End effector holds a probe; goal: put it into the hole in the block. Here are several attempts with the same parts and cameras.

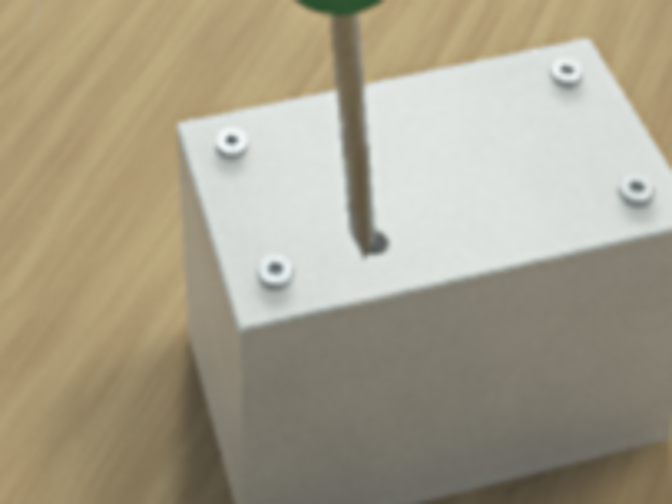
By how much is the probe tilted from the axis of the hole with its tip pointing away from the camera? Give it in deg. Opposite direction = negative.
1
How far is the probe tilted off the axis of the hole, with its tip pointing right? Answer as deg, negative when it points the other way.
4
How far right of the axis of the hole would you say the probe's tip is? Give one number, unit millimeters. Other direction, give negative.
-0.9
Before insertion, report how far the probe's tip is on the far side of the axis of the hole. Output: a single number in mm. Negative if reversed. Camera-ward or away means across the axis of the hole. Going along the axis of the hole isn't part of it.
-7.0

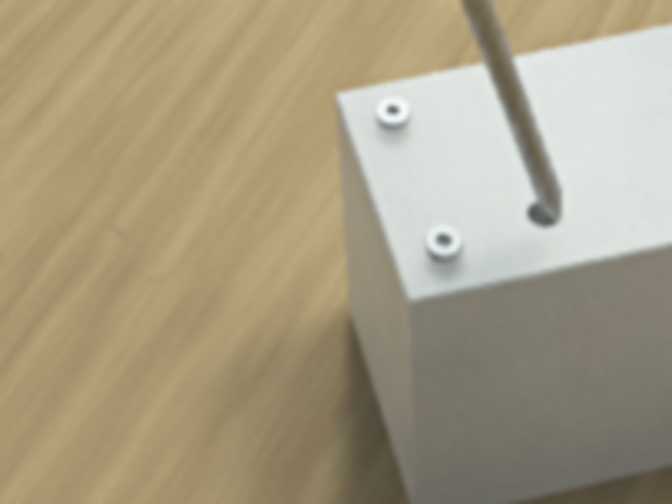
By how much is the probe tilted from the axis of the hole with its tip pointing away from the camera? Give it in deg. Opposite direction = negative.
4
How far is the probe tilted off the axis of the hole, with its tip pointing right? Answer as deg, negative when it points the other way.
14
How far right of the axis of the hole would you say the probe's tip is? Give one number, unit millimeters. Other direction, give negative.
1.6
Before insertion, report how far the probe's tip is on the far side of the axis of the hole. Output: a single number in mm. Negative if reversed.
-3.1

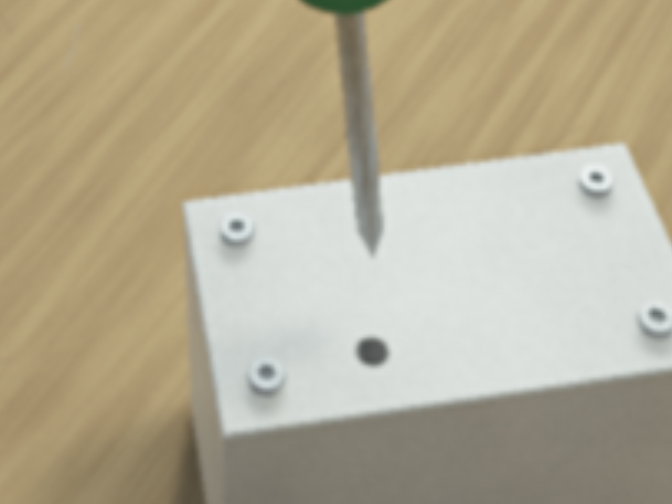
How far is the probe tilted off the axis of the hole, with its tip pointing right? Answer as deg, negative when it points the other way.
5
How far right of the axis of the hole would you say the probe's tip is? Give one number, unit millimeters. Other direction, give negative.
-0.3
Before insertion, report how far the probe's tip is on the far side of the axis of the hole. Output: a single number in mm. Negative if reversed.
4.6

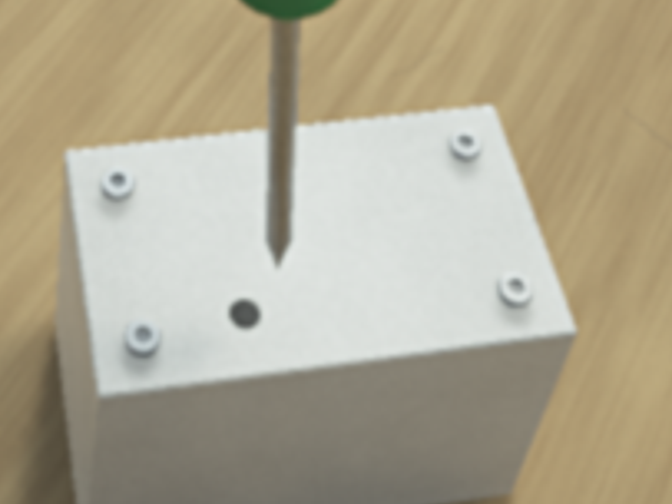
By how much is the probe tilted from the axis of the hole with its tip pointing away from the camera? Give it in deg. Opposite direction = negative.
-8
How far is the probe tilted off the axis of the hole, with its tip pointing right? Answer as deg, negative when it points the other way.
6
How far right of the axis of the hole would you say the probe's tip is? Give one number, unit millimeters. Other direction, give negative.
2.5
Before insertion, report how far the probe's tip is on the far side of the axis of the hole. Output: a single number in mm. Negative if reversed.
-0.6

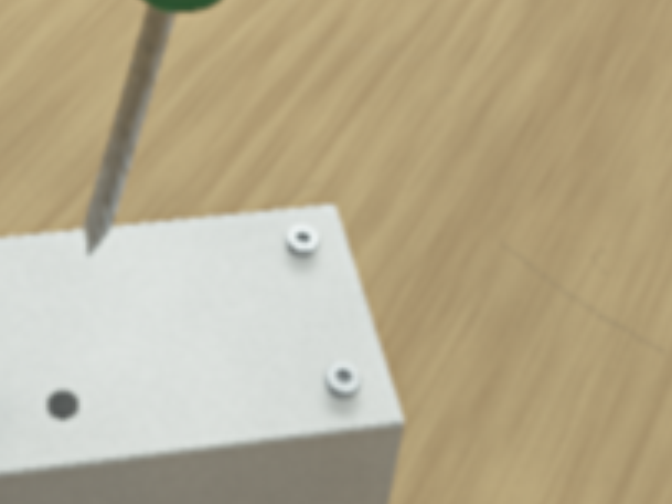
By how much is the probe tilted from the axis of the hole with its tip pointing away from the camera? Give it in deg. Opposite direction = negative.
0
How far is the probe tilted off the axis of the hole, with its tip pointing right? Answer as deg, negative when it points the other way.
-9
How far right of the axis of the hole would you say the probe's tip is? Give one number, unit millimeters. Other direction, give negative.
1.9
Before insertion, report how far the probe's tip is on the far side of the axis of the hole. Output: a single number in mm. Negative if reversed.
4.5

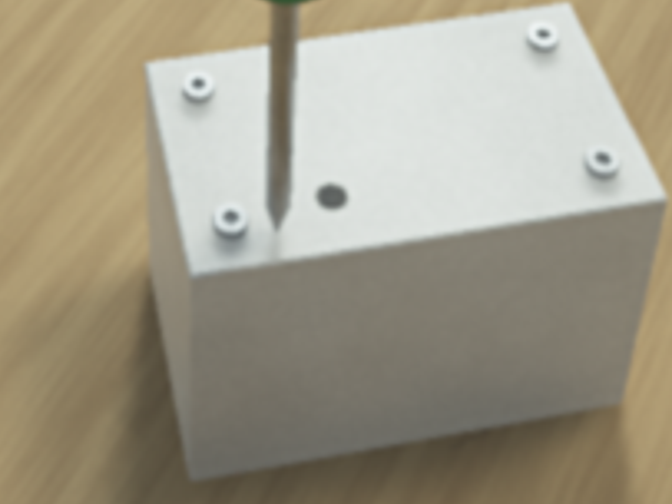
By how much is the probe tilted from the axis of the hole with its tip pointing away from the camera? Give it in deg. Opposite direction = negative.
0
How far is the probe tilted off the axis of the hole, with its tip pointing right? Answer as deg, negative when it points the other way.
0
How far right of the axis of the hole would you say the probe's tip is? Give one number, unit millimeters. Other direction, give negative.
-5.7
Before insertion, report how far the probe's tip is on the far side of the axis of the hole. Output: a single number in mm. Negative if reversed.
-5.1

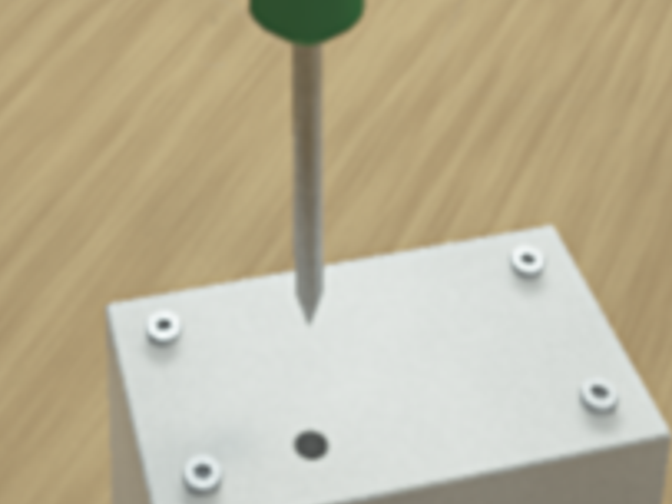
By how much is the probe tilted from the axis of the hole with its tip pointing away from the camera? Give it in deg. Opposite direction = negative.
0
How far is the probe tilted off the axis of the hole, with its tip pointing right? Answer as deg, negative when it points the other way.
2
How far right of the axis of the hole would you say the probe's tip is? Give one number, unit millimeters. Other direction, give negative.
-0.6
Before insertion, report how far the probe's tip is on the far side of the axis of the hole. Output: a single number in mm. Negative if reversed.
4.5

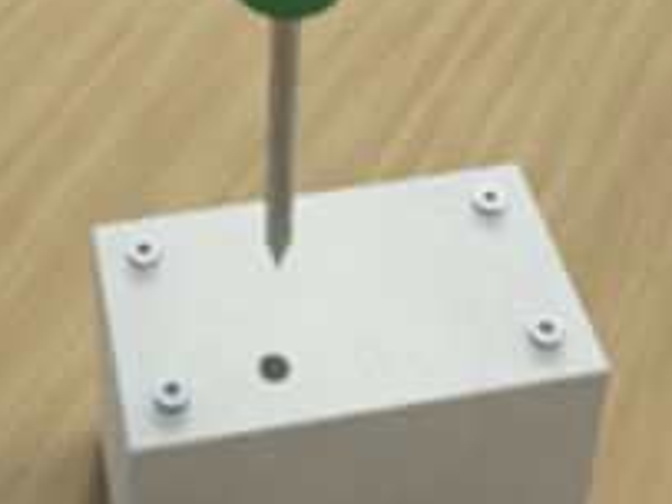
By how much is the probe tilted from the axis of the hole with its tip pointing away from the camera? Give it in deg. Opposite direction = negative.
0
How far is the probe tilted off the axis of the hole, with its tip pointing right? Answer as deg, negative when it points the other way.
0
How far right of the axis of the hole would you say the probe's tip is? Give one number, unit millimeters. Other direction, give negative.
0.0
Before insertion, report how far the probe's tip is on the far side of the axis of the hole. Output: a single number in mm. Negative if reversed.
0.0
